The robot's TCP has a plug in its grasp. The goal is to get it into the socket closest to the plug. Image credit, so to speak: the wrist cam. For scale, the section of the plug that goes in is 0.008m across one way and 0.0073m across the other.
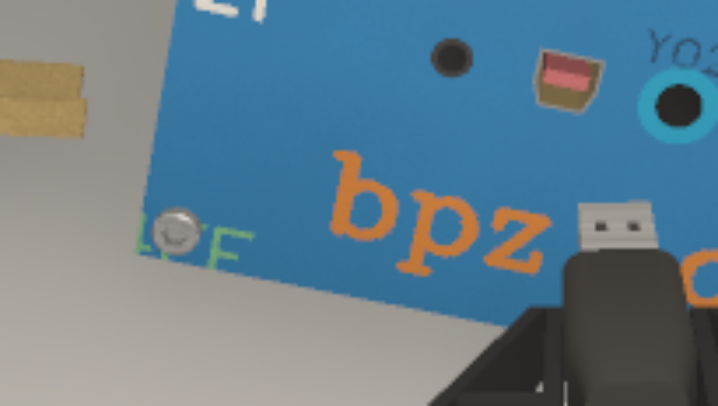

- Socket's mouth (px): (566, 82)
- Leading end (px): (613, 230)
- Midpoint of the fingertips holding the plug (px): (626, 340)
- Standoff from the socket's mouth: 42.6 mm
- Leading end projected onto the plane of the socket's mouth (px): (600, 82)
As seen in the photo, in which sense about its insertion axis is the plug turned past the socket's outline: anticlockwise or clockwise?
anticlockwise
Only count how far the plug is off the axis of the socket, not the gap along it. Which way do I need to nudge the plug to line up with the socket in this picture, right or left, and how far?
Left, 4.8 mm
